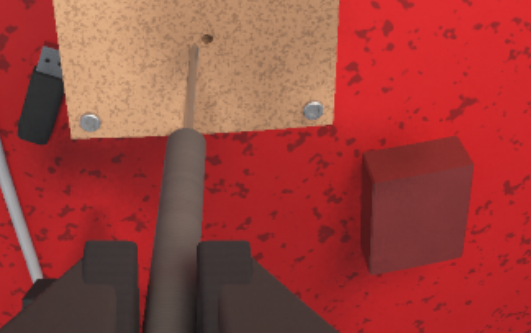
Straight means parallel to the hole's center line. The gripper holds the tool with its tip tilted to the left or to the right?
The tip is tilted to the right.
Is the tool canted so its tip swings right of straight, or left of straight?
Right
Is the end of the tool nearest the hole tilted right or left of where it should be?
right
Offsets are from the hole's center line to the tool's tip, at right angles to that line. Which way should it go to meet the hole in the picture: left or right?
Right
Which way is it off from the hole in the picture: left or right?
Left
